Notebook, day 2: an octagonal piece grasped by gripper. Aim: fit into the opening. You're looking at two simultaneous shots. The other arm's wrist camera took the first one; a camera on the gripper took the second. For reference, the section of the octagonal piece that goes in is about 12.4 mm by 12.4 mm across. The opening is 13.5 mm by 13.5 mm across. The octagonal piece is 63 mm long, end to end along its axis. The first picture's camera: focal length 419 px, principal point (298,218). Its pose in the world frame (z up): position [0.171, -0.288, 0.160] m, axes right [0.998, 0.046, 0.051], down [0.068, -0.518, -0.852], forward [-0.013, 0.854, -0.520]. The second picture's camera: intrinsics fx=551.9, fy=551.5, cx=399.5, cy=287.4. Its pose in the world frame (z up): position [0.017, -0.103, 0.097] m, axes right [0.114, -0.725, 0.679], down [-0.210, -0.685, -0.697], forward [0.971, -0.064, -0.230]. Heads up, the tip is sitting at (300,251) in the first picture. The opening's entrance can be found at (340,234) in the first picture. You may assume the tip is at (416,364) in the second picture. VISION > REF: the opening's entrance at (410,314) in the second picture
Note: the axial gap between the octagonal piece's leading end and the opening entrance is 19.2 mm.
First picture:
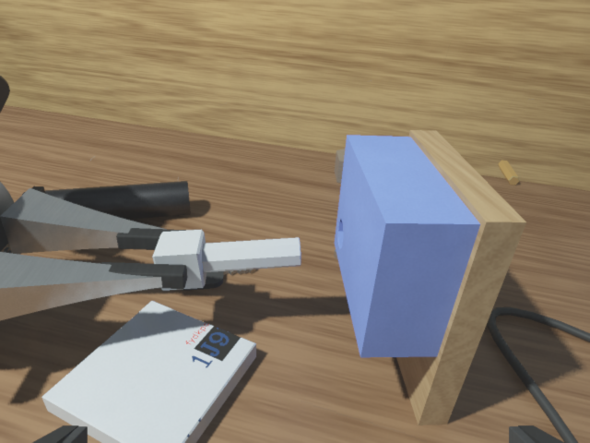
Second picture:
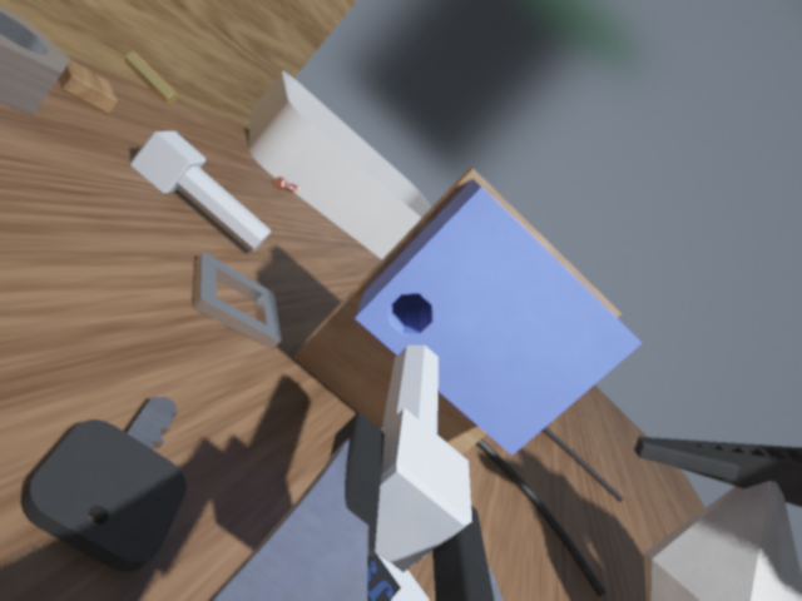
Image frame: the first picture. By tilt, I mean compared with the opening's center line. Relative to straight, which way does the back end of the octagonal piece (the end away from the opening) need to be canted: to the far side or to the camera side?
Camera side

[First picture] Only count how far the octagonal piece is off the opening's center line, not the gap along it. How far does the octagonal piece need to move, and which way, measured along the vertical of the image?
8.5 mm toward the top

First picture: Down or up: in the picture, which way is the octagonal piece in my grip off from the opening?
down

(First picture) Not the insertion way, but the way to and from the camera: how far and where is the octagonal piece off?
3.3 mm too close to the camera

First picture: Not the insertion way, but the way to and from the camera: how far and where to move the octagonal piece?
3.3 mm farther from the camera

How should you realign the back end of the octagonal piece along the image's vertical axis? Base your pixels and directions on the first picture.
Tilt it up

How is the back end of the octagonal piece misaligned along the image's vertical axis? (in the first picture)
Tilted down
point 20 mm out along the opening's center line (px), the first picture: (298,233)
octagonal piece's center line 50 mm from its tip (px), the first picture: (189,259)
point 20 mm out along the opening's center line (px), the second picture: (409,336)
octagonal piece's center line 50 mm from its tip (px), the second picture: (404,477)
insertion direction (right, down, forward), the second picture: [0.04, -0.28, 0.96]
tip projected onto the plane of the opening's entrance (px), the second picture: (417,339)
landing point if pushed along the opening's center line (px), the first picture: (341,252)

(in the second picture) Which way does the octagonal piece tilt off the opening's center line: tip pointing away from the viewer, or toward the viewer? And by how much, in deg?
toward, 4 degrees
